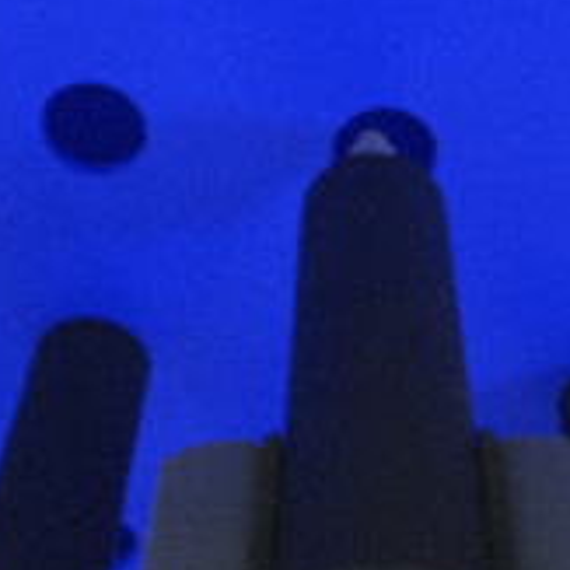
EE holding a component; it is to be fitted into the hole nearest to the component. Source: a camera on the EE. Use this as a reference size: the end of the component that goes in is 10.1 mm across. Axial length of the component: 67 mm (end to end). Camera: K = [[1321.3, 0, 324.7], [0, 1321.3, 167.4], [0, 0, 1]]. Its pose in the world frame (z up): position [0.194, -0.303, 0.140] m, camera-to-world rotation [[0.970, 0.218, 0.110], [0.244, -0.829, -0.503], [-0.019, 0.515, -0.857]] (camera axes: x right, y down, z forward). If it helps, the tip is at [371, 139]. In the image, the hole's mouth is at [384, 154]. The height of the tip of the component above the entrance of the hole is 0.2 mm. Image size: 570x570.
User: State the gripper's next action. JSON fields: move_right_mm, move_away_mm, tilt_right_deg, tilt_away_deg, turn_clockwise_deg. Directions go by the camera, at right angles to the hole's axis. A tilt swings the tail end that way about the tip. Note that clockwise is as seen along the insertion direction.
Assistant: {"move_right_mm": 1.2, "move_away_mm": 1.9, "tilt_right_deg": 0, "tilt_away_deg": 4, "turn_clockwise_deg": 0}
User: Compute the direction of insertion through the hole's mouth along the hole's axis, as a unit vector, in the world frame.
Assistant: [0.00, 0.00, -1.00]
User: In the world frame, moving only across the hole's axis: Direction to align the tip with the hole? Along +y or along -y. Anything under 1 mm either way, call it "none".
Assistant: -y
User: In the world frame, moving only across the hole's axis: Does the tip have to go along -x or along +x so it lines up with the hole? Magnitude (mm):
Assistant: +x, 1.7 mm
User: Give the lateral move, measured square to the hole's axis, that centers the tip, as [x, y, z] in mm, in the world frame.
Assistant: [1.7, -1.5, 0.0]
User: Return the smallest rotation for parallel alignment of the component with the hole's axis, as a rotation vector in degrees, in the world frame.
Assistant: [4, 1, 0]
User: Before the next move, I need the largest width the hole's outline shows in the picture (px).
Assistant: 107 px
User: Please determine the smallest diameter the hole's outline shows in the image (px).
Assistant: 92 px
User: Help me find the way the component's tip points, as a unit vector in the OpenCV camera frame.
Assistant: [0.02, -0.45, 0.89]
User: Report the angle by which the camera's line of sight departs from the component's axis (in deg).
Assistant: 25.7°
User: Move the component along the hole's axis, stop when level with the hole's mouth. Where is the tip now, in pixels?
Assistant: [371, 138]
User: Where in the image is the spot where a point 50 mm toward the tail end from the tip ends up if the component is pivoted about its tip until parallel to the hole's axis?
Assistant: [380, 504]
